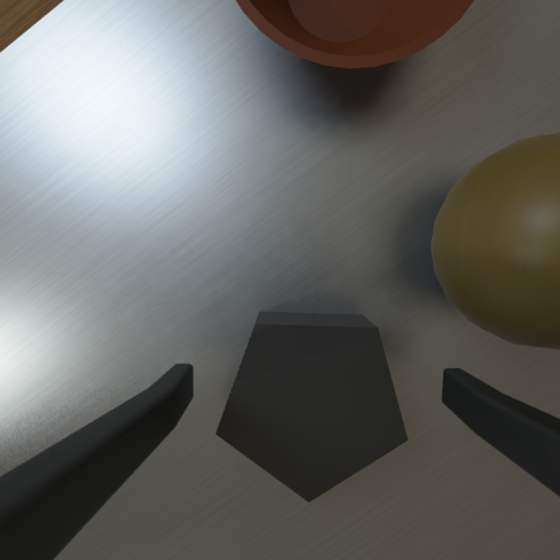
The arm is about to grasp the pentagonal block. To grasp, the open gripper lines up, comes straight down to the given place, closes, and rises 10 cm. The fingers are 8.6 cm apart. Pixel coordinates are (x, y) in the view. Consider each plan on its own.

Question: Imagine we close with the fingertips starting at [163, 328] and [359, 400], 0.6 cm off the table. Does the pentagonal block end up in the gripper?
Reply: No.

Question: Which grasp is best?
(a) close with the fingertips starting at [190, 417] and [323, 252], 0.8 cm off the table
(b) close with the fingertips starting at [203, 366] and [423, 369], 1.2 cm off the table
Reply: (b)

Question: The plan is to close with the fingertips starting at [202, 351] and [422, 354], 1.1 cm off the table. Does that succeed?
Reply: Yes

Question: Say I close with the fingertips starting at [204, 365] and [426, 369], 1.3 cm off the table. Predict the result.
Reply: It's held firmly, and lifts cleanly.

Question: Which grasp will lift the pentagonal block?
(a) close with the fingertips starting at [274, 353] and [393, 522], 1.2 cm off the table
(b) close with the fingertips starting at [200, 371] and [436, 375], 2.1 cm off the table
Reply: (b)

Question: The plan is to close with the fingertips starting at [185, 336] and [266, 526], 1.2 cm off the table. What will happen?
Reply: A finger catches its edge, and pushes it aside.

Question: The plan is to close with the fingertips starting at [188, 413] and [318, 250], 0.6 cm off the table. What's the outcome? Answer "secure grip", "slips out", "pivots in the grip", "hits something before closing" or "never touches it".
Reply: slips out

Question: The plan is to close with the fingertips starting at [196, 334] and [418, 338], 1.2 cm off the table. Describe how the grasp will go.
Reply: It's held firmly, and lifts cleanly.

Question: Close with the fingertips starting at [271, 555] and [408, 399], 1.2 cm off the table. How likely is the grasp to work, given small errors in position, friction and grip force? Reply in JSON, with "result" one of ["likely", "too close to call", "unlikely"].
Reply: {"result": "unlikely"}

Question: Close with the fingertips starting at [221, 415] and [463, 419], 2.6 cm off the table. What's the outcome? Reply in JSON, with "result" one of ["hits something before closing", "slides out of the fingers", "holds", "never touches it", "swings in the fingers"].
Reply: {"result": "never touches it"}
